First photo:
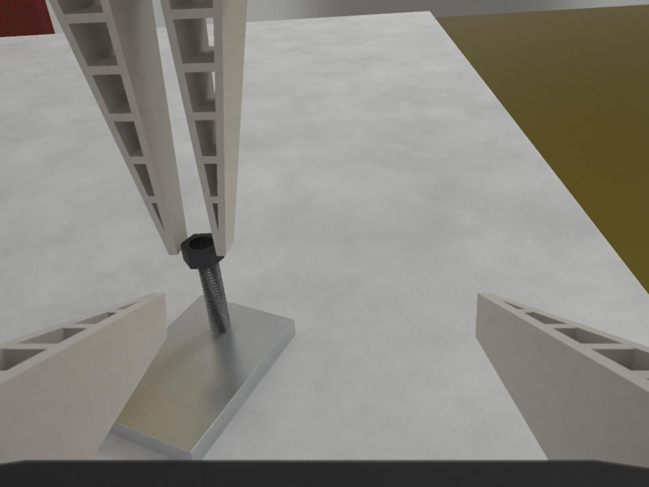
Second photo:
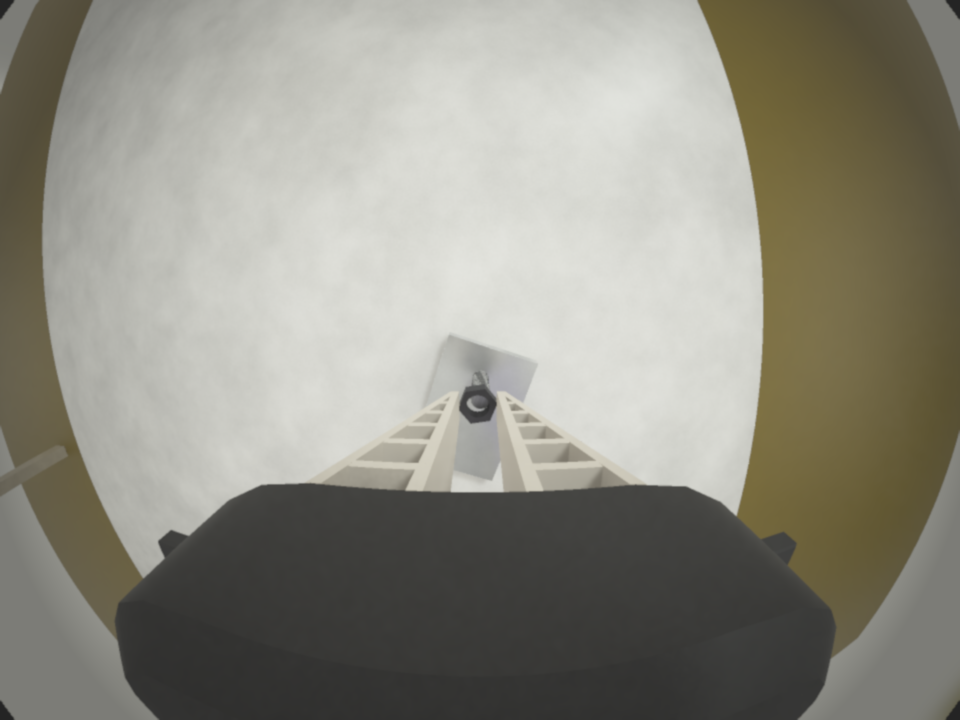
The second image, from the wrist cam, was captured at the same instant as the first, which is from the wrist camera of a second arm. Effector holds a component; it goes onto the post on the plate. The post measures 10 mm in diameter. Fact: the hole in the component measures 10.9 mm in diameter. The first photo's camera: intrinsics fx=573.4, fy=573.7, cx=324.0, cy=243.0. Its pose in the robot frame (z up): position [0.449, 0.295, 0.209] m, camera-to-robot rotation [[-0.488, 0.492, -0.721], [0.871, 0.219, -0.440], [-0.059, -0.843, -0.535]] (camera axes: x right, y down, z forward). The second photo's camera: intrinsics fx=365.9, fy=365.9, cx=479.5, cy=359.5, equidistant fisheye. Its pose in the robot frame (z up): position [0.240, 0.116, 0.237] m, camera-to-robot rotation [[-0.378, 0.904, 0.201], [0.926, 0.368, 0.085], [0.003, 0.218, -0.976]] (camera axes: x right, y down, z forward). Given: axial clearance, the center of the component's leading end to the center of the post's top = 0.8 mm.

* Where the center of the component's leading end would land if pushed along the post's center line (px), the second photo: x=477, y=400
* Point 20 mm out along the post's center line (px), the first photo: x=199, y=221
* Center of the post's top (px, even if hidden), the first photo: x=207, y=260
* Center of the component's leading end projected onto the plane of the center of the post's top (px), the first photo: x=204, y=260
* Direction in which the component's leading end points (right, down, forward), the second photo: [-0.02, -0.22, 0.98]
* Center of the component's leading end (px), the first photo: x=204, y=258
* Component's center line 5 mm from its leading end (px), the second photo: x=477, y=404
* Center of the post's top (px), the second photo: x=480, y=400
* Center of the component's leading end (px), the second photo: x=477, y=400
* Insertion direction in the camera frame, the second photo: [0.00, -0.22, 0.98]

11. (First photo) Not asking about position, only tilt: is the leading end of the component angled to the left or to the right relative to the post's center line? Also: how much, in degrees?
1° left

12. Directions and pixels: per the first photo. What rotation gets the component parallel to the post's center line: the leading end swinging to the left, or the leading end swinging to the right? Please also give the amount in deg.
1° right
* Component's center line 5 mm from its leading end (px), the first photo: x=202, y=249
